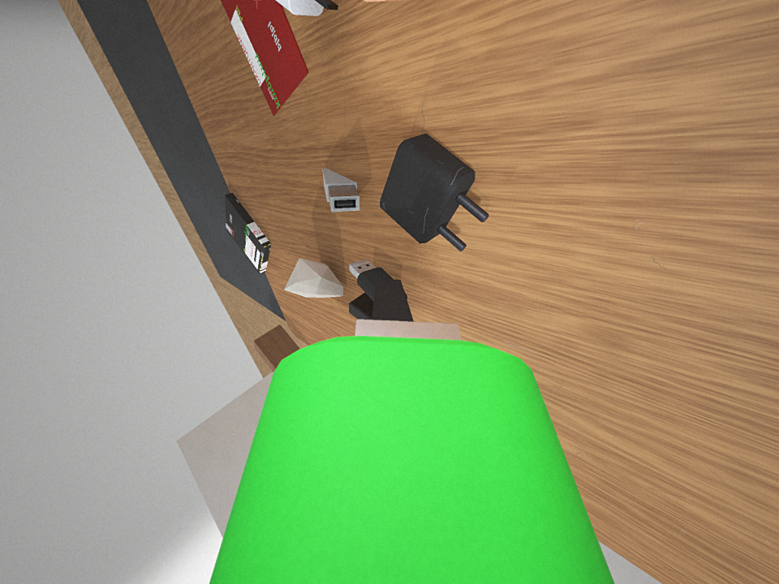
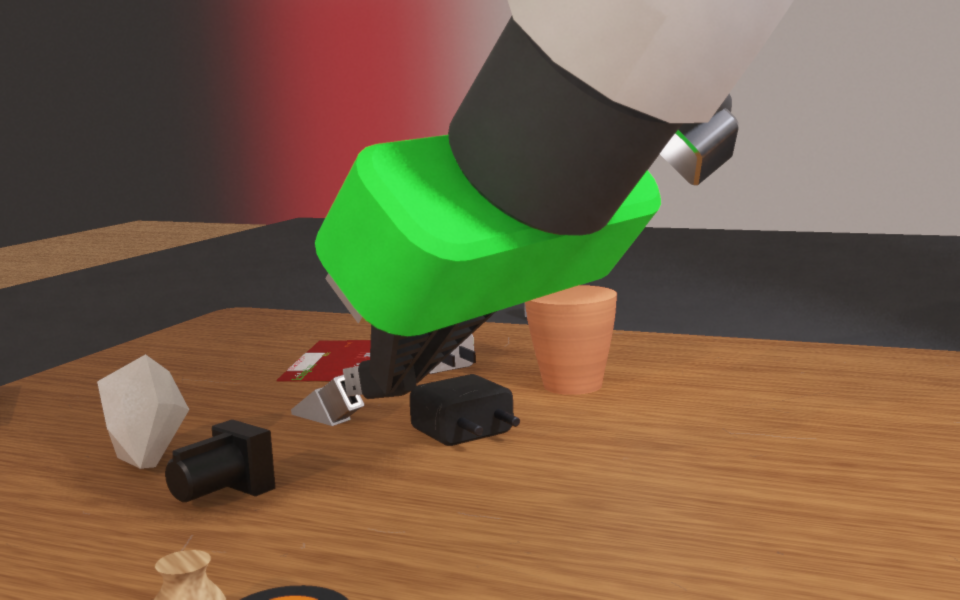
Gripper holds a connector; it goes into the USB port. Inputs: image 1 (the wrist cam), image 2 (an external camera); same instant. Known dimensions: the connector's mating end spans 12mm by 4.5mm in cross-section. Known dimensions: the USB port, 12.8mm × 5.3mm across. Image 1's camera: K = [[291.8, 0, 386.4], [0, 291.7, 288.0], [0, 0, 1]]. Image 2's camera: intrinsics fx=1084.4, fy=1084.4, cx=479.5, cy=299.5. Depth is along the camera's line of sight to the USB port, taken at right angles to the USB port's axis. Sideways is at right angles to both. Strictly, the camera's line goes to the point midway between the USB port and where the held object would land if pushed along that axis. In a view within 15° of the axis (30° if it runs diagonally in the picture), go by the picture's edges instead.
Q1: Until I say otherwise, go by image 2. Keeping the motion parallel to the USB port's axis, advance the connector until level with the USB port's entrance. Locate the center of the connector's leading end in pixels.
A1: (314, 409)
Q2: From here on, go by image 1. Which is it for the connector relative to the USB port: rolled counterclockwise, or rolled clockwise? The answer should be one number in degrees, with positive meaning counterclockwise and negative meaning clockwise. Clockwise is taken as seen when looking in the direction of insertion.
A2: -4
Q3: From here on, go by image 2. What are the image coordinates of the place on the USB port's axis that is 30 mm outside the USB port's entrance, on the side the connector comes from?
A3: (383, 364)
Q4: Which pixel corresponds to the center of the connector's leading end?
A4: (348, 382)
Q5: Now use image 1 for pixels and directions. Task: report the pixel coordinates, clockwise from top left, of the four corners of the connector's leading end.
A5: (349, 263), (367, 258), (366, 265), (349, 270)
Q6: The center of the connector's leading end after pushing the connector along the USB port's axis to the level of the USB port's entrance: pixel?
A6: (350, 235)
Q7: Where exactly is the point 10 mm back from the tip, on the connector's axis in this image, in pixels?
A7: (367, 273)
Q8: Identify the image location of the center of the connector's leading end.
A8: (358, 264)
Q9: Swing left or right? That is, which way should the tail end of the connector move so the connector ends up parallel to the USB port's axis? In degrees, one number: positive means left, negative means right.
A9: 21
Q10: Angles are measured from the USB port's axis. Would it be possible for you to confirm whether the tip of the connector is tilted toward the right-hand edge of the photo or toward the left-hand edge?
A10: It is tilted toward the left-hand edge.
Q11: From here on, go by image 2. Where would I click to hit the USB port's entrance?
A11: (349, 391)
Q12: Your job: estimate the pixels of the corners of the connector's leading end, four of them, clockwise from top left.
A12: (342, 369), (350, 367), (354, 394), (346, 396)
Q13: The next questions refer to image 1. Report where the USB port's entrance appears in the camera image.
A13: (345, 203)
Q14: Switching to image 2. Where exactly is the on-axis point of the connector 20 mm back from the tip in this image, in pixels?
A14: (379, 378)
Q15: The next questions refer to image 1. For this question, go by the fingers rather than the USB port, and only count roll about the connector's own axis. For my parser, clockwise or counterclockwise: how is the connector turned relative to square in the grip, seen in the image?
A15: clockwise
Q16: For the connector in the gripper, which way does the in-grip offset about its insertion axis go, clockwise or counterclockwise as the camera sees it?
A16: clockwise
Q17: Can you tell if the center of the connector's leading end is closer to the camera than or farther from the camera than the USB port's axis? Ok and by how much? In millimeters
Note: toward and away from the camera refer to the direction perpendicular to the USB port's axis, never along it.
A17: 22 mm farther
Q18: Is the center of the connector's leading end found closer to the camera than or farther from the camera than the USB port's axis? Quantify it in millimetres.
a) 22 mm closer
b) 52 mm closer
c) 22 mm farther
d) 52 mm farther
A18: c
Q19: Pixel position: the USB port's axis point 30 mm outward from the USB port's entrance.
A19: (353, 231)
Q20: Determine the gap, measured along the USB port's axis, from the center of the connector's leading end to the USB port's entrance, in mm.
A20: 30
